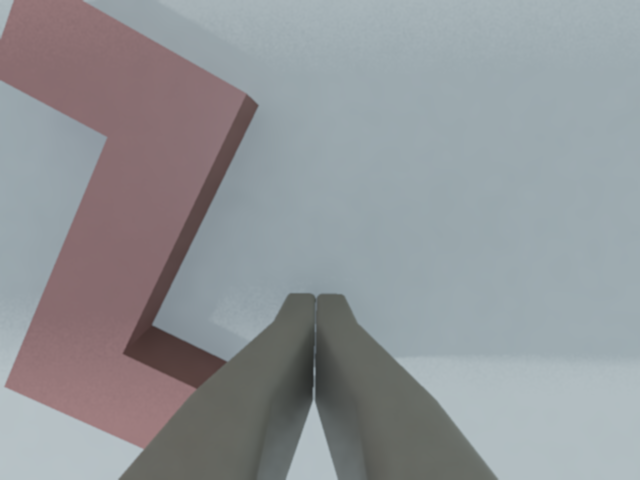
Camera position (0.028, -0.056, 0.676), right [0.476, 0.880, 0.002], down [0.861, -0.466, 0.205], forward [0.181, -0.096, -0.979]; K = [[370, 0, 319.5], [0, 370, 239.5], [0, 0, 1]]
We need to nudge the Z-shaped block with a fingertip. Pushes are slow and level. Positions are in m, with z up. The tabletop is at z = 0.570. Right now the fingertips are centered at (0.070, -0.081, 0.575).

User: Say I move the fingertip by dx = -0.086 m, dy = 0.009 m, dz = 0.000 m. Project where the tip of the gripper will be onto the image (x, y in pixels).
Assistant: (181, 34)

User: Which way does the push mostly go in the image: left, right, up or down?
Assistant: up

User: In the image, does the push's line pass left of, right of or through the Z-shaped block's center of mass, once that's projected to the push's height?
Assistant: Right of it

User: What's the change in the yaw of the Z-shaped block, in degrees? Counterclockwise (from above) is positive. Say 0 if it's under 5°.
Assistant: 24

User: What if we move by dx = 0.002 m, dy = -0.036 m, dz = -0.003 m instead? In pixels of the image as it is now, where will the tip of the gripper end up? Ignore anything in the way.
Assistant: (217, 383)
